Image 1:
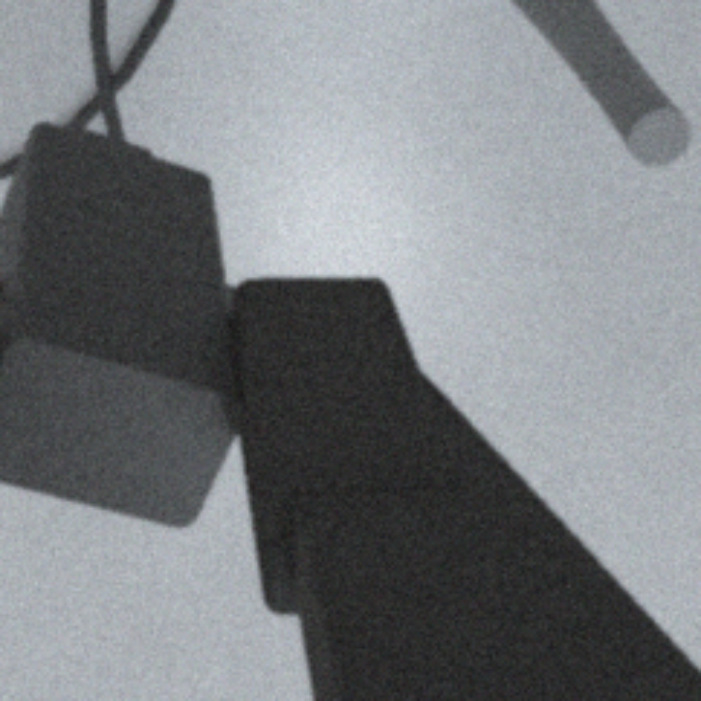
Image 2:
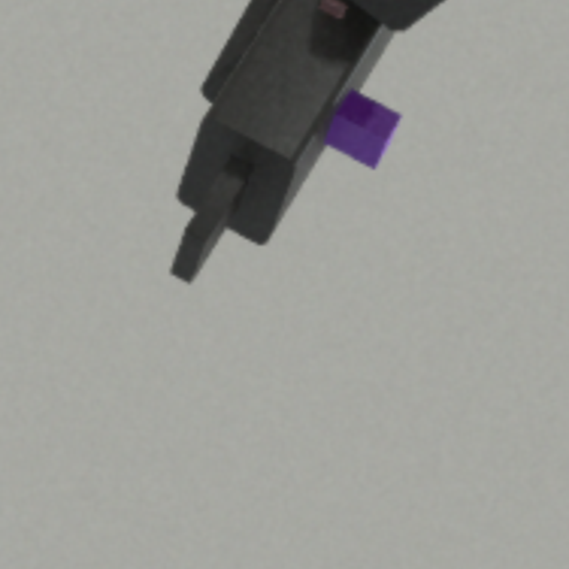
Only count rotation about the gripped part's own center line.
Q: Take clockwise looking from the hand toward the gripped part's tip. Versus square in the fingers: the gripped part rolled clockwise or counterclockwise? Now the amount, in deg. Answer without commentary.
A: clockwise, 20°
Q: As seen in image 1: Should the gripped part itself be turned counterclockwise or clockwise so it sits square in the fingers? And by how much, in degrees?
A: counterclockwise, 20°
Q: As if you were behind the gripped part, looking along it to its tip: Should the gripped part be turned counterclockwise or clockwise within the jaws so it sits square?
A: counterclockwise
